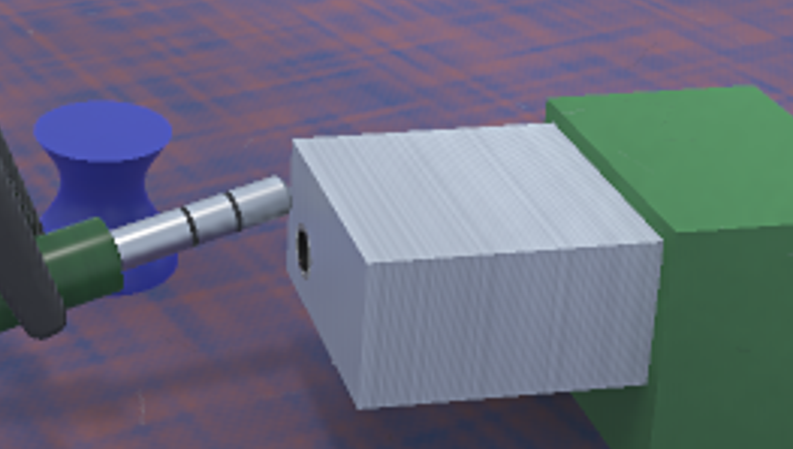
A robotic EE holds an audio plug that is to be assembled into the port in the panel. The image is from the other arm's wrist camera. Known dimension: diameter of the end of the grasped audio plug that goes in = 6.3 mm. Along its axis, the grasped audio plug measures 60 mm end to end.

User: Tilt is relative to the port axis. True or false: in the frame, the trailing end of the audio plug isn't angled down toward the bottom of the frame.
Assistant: False
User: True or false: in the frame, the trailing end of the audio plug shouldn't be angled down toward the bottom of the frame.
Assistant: True
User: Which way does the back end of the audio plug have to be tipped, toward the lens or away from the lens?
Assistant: Away from the lens
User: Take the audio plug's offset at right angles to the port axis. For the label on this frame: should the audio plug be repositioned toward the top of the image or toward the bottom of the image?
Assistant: Bottom
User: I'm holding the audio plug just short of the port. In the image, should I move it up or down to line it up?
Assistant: down
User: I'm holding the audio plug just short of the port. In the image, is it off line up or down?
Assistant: up
